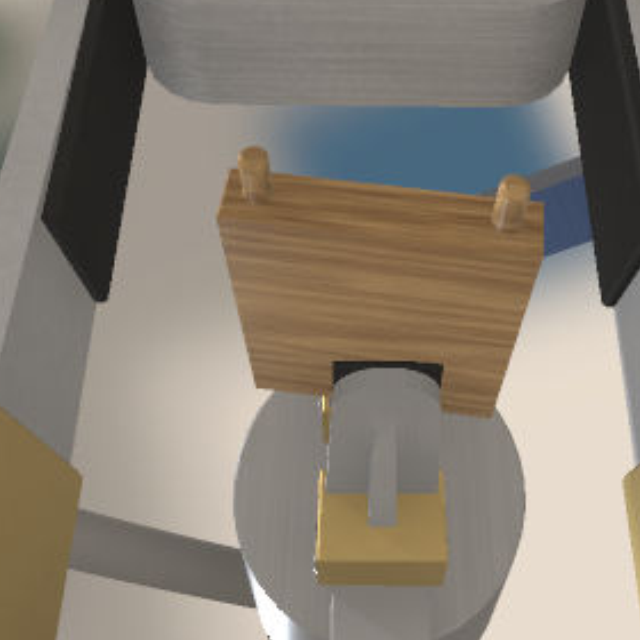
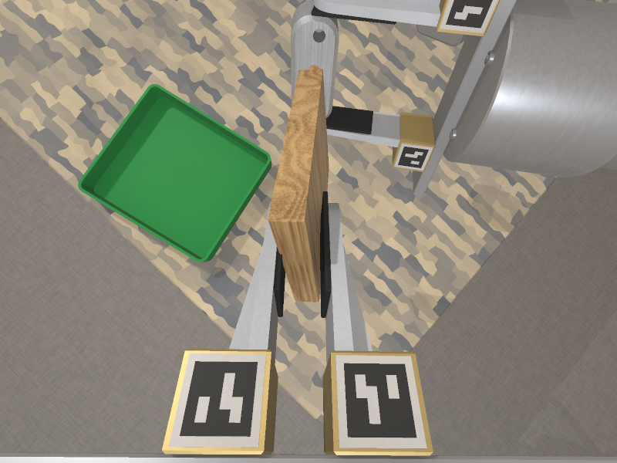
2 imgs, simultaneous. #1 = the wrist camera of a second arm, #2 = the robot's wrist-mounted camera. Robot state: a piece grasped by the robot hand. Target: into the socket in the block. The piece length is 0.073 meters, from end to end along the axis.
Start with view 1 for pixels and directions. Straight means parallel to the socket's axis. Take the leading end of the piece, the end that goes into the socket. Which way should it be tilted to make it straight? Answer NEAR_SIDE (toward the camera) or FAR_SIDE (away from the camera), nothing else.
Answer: FAR_SIDE
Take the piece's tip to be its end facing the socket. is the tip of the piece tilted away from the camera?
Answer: no
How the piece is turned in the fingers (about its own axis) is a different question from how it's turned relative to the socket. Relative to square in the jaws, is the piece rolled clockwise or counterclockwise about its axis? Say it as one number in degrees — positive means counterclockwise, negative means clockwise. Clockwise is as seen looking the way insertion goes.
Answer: 7
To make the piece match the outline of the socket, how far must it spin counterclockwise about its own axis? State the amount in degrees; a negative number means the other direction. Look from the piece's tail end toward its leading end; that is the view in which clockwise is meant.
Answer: -7
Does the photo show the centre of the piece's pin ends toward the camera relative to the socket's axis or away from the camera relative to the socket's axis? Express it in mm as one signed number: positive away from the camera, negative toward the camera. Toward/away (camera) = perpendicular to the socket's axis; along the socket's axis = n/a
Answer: 0
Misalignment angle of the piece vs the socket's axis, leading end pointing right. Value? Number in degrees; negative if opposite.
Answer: 0
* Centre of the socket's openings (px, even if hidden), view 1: (358, 62)
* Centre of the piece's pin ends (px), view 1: (382, 170)
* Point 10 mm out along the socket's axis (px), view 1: (358, 119)
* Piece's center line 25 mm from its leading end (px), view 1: (379, 262)
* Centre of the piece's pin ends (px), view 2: (317, 111)
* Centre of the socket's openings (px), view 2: (317, 78)
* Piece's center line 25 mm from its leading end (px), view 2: (312, 151)
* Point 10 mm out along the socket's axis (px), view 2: (317, 90)
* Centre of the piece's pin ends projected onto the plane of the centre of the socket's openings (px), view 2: (317, 85)
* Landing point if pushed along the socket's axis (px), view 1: (387, 64)
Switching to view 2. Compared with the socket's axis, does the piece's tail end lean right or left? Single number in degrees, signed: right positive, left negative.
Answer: -5
